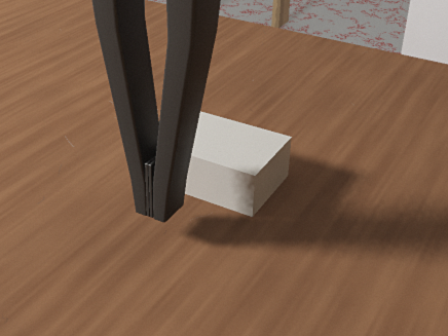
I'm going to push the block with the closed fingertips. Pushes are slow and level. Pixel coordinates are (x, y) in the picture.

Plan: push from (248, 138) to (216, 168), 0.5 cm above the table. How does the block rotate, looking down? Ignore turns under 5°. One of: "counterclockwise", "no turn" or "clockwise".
no turn
